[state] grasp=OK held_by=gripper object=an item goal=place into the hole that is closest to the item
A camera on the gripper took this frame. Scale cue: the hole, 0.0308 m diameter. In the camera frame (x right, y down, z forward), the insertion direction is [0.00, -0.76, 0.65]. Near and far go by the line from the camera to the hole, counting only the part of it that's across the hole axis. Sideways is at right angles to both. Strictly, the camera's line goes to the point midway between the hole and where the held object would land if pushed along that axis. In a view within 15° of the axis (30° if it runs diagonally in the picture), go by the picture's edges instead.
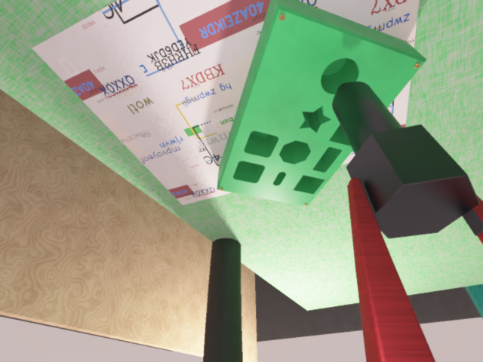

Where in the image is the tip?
(345, 90)

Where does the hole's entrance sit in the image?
(339, 77)

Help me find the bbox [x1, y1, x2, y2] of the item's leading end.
[336, 82, 354, 98]

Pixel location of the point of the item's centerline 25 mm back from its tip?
(354, 105)

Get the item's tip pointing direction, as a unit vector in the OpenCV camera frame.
[0.00, -0.71, 0.70]

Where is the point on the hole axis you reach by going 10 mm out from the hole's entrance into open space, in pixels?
(342, 83)

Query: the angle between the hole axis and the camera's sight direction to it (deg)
31

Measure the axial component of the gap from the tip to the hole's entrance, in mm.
15.1

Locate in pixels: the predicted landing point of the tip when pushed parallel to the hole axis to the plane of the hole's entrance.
(340, 81)

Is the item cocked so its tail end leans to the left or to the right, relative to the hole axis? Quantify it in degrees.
2° right

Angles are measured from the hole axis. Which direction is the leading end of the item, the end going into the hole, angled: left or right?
left

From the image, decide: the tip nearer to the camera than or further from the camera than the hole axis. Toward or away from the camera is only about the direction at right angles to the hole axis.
Further

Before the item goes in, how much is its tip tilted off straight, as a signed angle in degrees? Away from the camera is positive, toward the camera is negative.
+3°
